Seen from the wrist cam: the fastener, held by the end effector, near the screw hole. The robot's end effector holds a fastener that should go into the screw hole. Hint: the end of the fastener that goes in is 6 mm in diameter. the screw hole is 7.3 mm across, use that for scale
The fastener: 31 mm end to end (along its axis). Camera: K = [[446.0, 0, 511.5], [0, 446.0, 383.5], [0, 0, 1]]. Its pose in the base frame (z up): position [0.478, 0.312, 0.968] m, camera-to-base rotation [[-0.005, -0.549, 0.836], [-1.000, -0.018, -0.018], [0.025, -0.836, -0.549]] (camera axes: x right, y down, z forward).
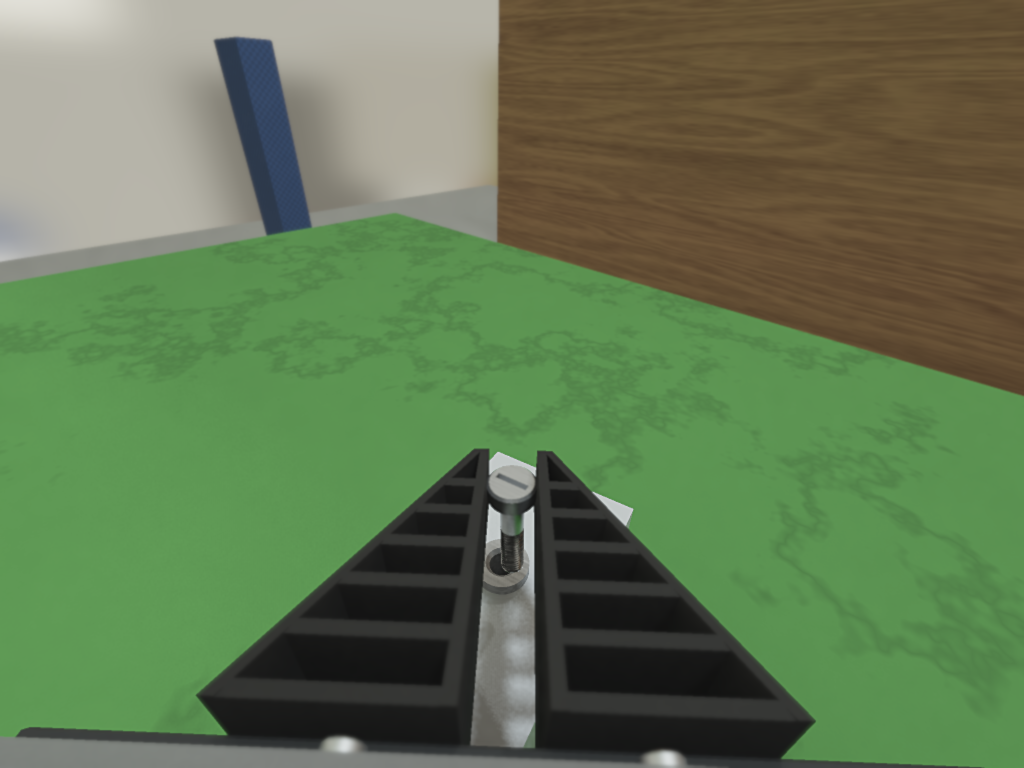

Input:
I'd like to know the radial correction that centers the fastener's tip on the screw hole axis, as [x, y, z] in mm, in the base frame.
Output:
[6.6, 2.6, 0.0]

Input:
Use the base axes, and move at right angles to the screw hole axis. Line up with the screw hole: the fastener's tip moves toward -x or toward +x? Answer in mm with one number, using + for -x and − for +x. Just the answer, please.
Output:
-7

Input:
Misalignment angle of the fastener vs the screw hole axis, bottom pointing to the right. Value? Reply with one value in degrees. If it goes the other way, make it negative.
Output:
1.6

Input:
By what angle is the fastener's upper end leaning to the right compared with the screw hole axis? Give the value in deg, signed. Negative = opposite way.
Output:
-1.6

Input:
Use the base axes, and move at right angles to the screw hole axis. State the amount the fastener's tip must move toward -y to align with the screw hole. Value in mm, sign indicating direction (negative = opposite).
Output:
-3

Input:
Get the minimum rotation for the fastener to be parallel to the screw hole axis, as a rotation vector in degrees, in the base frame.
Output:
[2, 1, 0]

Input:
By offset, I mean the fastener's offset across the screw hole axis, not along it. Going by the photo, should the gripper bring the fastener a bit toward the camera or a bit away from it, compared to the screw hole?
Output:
A bit away from the camera, 7 mm.

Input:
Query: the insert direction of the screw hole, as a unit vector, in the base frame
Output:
[0.00, 0.00, -1.00]

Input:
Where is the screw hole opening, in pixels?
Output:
[502, 561]

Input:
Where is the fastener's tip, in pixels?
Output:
[512, 563]

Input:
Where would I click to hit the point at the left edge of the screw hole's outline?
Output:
[489, 561]

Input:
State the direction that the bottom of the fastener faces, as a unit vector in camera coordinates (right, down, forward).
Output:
[0.00, 0.82, 0.57]

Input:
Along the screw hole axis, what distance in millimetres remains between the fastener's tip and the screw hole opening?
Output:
9 mm

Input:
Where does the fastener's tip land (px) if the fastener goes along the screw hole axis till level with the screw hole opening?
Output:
[511, 583]

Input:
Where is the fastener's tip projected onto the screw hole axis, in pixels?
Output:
[502, 541]

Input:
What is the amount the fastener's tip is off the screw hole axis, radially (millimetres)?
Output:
7
